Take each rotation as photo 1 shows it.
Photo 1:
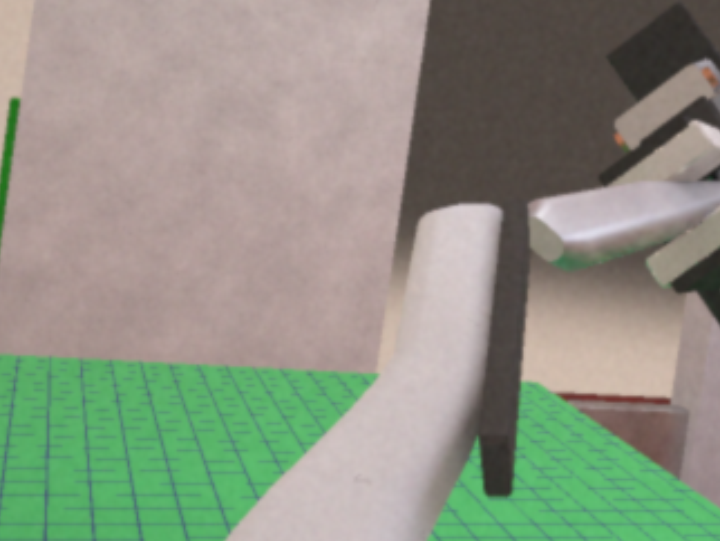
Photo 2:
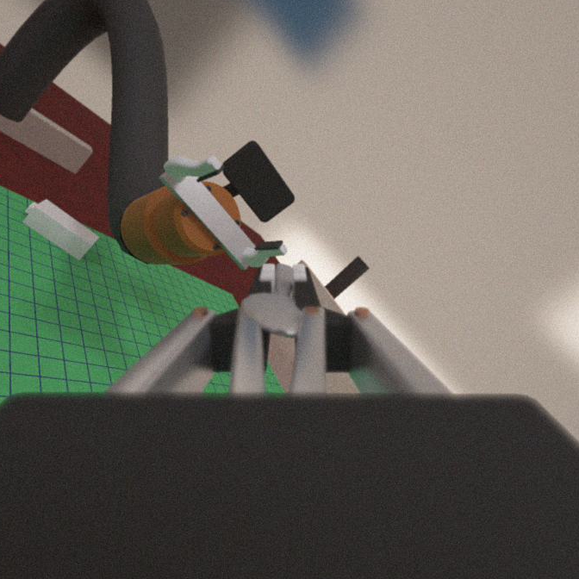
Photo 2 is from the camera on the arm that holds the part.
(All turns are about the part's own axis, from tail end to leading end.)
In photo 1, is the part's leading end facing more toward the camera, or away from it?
toward
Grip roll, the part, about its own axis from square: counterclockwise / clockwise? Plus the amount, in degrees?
counterclockwise, 16°
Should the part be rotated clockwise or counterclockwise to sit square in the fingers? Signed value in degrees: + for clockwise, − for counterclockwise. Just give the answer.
16
